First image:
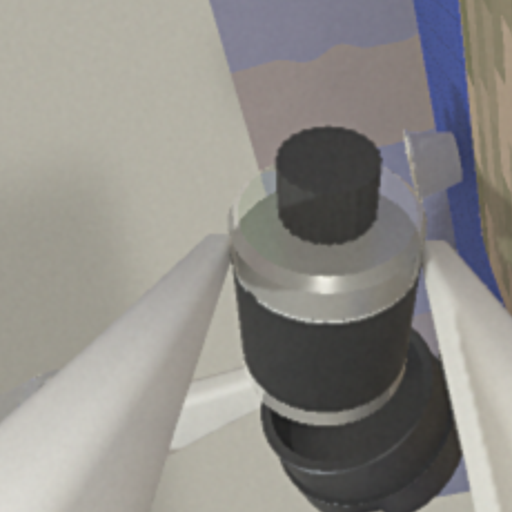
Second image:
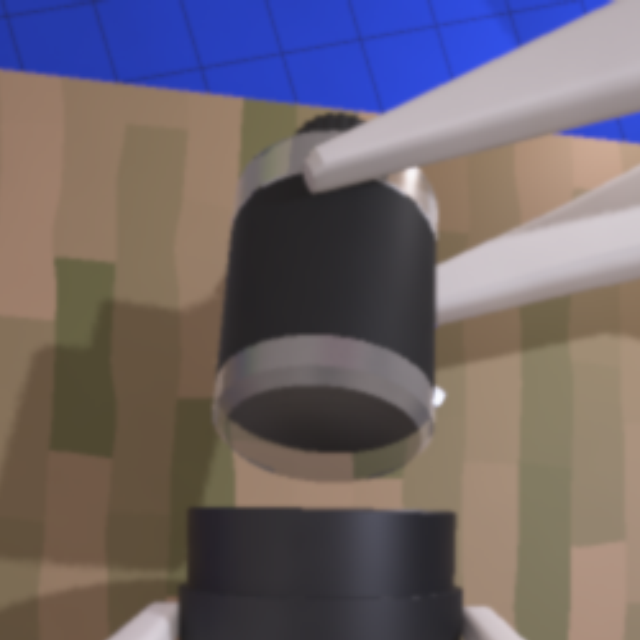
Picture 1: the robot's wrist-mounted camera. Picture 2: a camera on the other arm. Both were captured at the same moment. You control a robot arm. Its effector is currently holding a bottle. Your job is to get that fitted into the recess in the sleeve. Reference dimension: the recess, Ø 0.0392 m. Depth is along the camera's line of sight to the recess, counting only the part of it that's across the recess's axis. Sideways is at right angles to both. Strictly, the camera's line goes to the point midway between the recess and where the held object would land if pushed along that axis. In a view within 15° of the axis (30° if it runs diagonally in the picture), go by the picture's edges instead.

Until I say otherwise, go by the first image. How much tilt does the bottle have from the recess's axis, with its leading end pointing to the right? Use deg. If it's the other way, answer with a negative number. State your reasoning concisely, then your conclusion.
Leading end at (324, 358)
50 mm back along its center line: (327, 198)
If it were straight, that would be at (222, 204)
The difference has a component of 89.2 px to the right
At about 5.44 px/mm, that's 89.2 / 5.44 = 16.4 mm
Its back end leans asin(16.4 / 50) = 19° that way, so its leading end points to the left
=> -19
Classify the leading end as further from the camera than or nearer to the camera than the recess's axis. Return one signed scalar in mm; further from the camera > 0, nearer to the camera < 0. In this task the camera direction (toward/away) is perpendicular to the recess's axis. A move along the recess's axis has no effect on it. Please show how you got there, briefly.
The first image: leading end at (324, 358), recess at (344, 386)
The second image: leading end at (322, 439), recess at (322, 509)
Let g be the gap along the axis, d the offset away from the first image's camera, and s the offset to the right in the first image
s ≈ -0.2 mm
In the first image it looks 7.7 mm out along the axis: 0.65 g + 0.76 d = 7.7
In the second image it looks 11.6 mm out along the axis: 1.0 g + 0.01 d - 0.01 s = 11.6
Solving: g = 11.6 mm, d = 0.2 mm
=> 0.2
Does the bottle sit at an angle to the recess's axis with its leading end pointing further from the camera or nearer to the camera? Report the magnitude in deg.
Further, 14°
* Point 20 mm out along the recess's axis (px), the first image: (311, 337)
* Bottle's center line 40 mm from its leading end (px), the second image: (334, 240)
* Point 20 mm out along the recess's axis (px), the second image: (323, 388)
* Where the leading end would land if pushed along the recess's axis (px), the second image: (322, 509)
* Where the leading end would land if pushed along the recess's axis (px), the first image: (343, 386)
